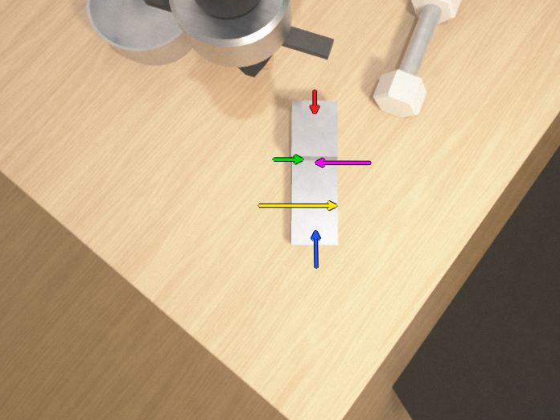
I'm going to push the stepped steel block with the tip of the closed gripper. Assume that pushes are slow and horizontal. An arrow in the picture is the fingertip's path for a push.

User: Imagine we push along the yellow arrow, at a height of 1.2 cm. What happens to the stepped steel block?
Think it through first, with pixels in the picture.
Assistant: The push goes from [259, 205] to [335, 205].
In the picture, it goes mostly right.
The center of mass is at [314, 161].
The push's line passes below the center of mass.
Pushing right, below the center of mass, turns it counterclockwise.
Answer: It slides, and turns counterclockwise by about 35° (seen from above).
